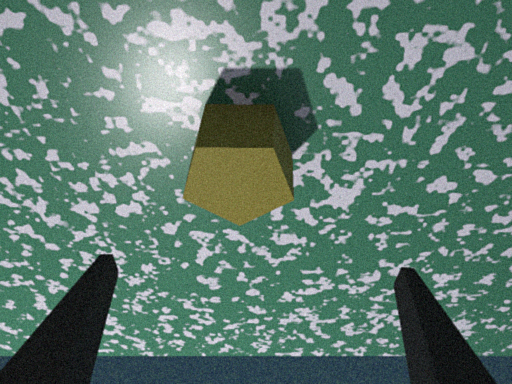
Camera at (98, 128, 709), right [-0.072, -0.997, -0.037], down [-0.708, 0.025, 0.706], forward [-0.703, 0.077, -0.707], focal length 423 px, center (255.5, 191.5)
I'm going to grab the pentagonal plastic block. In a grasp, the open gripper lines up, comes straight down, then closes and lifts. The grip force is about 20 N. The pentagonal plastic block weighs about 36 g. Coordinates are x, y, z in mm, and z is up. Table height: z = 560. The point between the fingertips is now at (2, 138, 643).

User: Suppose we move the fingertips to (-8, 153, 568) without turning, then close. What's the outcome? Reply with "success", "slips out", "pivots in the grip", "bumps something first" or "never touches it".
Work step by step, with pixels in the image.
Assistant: Open fingertips: (137, 129) and (320, 137)
Their height above the table: 8 mm
Way in: clear.
The fingers overlap it by 21 mm from their tips.
Width at the pads: 39 mm
Once gripped, the pads press on it about 20° from head-on.
Weight: about 36 g
Center of mass: (239, 162), 10 mm horizontally from the middle of where it's gripped
The pads can hold that.
Answer: success
